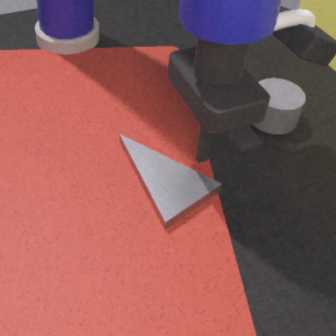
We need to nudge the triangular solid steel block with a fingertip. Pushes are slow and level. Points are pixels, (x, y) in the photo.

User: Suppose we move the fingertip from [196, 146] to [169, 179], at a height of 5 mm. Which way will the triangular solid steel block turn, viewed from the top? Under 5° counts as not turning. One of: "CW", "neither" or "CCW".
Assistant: neither
